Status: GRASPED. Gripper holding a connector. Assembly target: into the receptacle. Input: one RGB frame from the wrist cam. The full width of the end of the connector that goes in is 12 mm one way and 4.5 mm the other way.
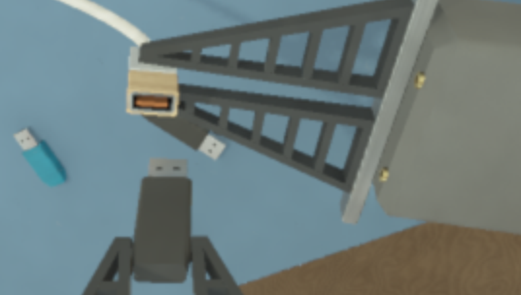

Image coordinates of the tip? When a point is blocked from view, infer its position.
(168, 164)

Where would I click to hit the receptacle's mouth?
(152, 102)

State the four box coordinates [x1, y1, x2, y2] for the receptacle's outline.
[131, 93, 173, 111]

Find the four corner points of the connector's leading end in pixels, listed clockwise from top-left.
(149, 157), (187, 158), (187, 170), (149, 169)

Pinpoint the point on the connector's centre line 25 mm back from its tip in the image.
(164, 212)

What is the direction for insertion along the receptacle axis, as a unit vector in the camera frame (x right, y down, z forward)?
[-0.03, -0.68, 0.74]

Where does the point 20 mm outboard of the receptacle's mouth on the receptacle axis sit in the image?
(152, 136)

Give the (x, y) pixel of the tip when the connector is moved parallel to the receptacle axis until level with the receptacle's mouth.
(168, 144)

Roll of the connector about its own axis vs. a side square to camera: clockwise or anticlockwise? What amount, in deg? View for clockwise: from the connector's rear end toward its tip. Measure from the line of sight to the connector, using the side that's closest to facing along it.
4 deg anticlockwise

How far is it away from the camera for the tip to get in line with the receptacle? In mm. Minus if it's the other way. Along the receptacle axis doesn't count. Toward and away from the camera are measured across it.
-15

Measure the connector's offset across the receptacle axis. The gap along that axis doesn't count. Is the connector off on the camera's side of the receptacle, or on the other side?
the other side

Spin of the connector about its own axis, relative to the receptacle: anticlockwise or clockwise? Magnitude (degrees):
5 deg anticlockwise

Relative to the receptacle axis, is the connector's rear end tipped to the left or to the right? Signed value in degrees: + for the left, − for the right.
4

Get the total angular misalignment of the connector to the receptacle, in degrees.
4
